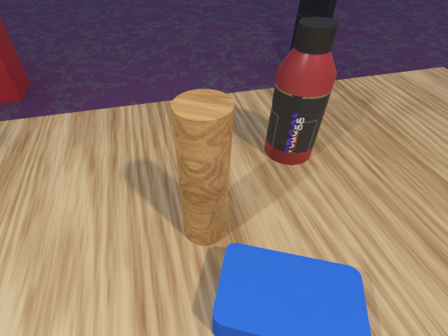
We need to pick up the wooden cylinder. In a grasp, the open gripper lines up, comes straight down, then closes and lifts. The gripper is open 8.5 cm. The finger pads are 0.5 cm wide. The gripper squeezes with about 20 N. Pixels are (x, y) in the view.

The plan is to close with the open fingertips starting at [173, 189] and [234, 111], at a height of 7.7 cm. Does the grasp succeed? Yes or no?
Yes
